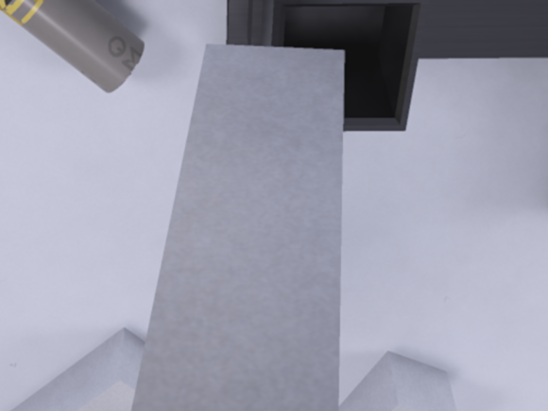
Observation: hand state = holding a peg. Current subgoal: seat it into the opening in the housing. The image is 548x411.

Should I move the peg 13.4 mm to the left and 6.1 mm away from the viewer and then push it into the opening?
Not yet. That move goes the wrong way. Swing the peg's tail end 6.8 degrees to the right, pivoting on its tip. Move the peg 13.4 mm to the right and 6.1 mm away from the viewer. Then slide it straight in.
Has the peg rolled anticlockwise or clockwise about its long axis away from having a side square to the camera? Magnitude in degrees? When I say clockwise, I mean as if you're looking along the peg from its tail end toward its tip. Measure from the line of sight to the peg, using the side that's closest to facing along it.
Anticlockwise, 2.3 degrees
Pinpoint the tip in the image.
(271, 107)
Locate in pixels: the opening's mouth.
(343, 67)
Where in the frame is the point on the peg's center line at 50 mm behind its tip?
(248, 316)
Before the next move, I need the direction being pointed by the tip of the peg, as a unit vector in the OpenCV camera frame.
[0.12, -0.74, 0.66]
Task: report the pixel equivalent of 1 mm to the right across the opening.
5.6
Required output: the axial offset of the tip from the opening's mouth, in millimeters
18.4 mm
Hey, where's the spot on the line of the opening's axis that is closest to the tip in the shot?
(355, 121)
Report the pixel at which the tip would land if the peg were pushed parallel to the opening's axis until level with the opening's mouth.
(265, 53)
